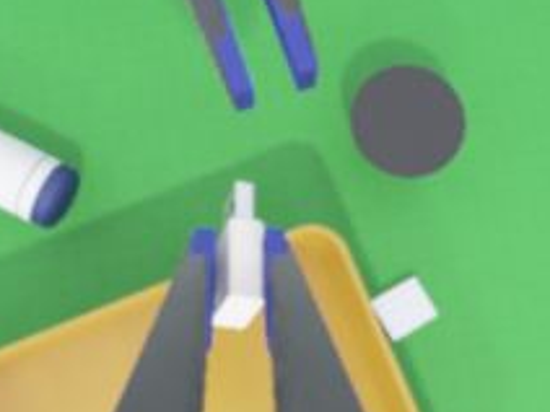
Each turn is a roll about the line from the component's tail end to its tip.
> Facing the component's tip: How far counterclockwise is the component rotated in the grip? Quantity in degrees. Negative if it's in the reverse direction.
16
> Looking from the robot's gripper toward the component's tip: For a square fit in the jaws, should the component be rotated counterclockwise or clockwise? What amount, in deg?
counterclockwise, 16 degrees
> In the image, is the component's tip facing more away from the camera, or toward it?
away
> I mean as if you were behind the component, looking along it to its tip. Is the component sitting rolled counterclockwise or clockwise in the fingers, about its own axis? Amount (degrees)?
clockwise, 16 degrees
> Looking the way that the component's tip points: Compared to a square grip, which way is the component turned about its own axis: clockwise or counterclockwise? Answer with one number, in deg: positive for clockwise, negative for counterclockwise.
16
